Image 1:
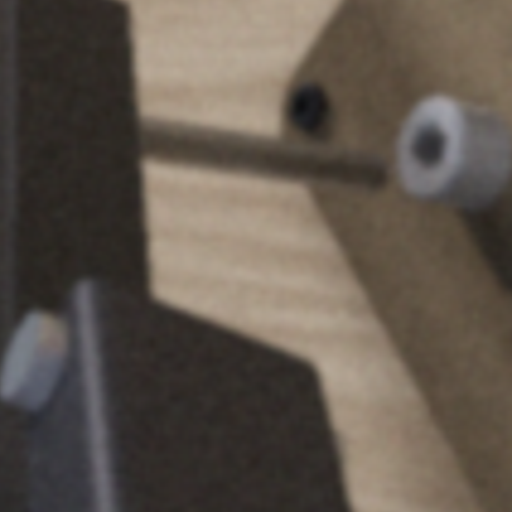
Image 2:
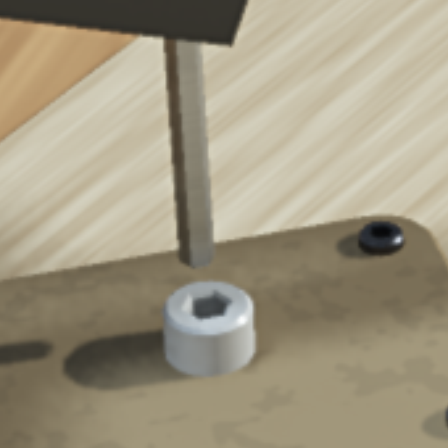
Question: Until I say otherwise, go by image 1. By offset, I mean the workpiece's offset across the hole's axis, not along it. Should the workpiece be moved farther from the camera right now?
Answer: No

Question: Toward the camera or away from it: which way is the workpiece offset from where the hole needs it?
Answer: Away

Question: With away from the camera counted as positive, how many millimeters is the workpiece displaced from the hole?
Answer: 2.0 mm

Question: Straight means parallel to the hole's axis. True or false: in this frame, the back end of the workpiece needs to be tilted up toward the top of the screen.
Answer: True

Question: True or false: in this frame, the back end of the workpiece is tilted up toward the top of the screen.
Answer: False

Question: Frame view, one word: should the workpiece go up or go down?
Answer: up

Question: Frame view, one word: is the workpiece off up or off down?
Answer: down

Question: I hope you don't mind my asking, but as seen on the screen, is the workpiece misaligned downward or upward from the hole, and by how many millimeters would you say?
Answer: Downward, 2.8 mm
